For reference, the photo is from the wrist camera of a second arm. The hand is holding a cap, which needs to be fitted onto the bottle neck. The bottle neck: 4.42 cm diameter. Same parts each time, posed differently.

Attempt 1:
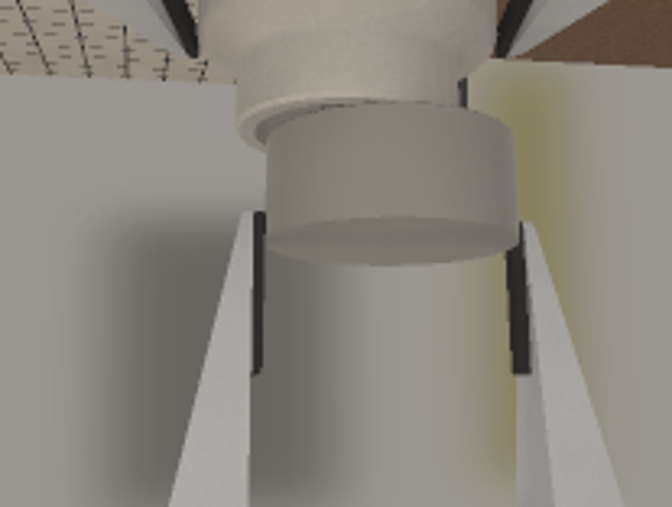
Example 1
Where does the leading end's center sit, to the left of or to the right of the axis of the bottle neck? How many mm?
right, 8.5 mm
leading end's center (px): x=389, y=144
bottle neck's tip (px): x=346, y=135
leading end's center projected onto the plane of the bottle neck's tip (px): x=389, y=143
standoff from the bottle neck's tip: 0.3 mm

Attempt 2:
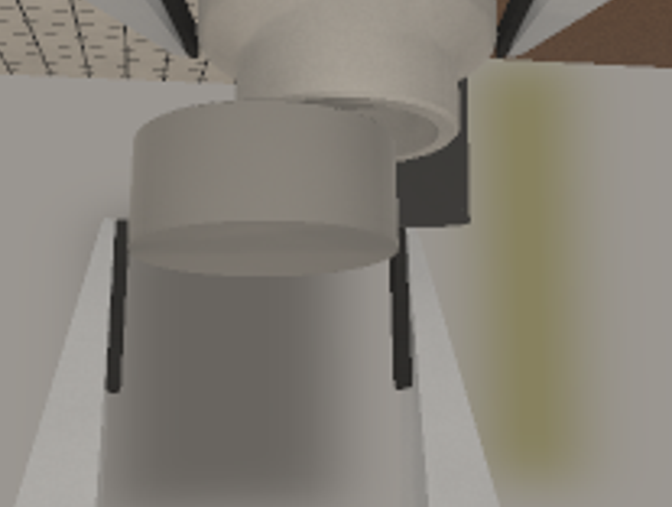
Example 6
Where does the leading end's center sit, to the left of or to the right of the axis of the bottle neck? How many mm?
left, 15.8 mm
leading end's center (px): x=265, y=147
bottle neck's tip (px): x=346, y=135
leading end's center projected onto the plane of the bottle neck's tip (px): x=266, y=131
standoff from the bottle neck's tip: 3.4 mm

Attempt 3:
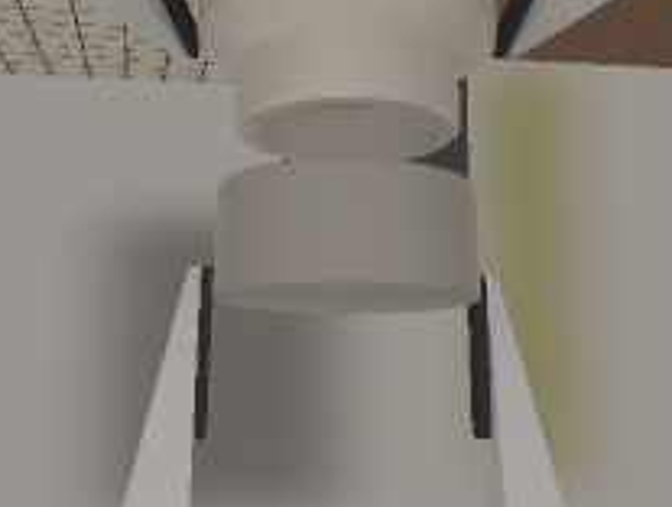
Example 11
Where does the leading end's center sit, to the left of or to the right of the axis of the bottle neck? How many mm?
0.0 mm
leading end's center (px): x=346, y=193
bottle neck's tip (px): x=346, y=135
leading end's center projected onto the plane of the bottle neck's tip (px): x=346, y=135
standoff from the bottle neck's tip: 11.8 mm

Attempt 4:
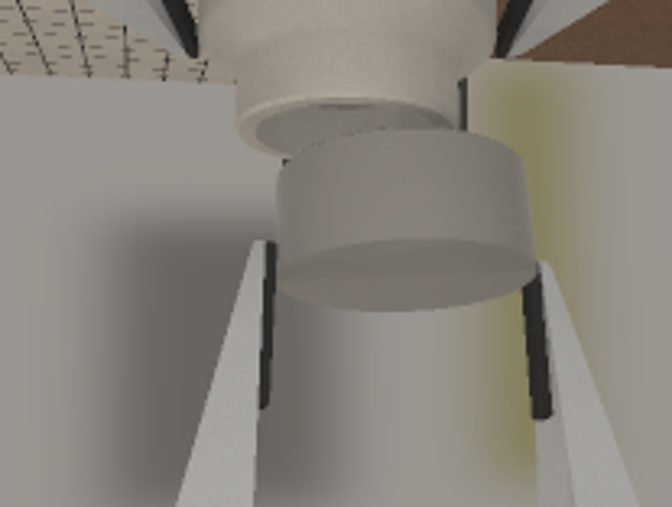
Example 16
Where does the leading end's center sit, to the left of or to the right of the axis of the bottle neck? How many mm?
right, 10.6 mm
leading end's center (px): x=400, y=181
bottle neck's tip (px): x=346, y=135
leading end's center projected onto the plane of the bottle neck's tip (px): x=399, y=144
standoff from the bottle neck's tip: 7.7 mm

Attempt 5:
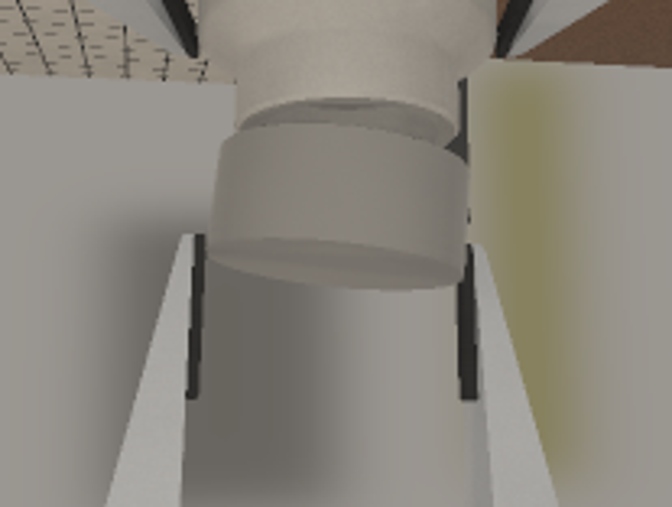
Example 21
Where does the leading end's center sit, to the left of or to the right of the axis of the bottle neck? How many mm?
left, 0.5 mm
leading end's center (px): x=344, y=165
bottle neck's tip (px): x=346, y=135
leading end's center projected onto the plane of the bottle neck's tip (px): x=344, y=140
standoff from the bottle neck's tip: 5.2 mm

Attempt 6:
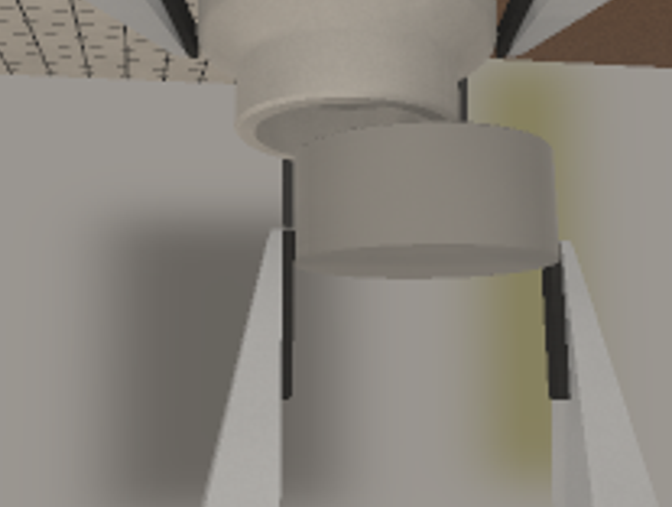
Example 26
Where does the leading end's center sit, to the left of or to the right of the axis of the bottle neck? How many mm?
right, 14.6 mm
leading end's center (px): x=422, y=158
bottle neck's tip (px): x=346, y=135
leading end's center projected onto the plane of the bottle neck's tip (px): x=421, y=134
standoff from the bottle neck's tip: 5.0 mm
